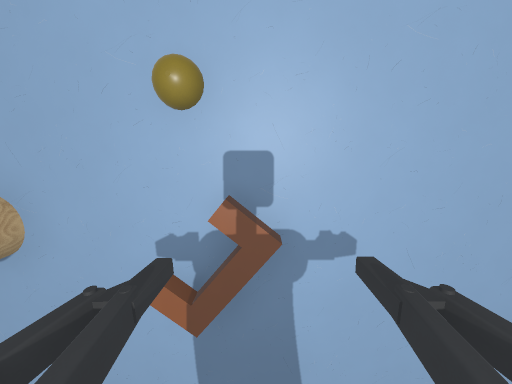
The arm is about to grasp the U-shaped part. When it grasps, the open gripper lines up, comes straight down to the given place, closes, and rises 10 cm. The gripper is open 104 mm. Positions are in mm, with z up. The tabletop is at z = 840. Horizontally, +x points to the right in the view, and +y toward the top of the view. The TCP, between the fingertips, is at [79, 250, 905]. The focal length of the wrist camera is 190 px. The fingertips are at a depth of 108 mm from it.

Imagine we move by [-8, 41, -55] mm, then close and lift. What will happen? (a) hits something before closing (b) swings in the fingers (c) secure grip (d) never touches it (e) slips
d

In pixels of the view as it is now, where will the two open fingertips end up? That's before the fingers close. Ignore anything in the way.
[190, 182] and [317, 180]

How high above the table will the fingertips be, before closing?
10 mm

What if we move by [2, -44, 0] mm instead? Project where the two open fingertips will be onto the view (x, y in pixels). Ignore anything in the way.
[181, 331] and [352, 331]

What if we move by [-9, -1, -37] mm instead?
[183, 239] and [319, 238]
